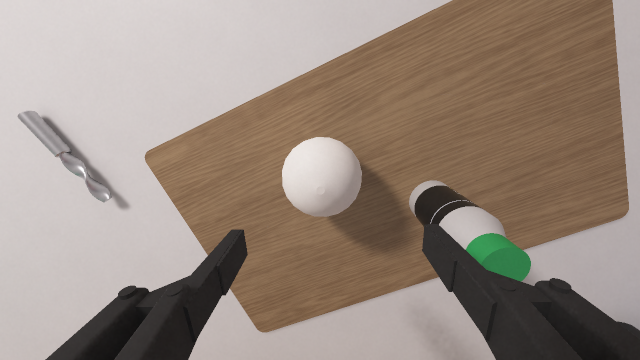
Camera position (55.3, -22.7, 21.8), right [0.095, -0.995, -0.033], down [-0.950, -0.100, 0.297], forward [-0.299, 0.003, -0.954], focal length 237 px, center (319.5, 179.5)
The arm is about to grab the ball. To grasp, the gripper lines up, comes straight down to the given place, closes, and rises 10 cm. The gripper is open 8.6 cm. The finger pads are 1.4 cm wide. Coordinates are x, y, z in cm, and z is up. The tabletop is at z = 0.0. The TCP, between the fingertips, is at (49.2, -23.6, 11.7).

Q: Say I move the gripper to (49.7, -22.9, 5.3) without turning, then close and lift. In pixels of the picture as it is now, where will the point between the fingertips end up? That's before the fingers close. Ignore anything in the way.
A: (323, 186)

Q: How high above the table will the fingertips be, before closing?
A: 5.3 cm

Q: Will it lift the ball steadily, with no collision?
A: No.
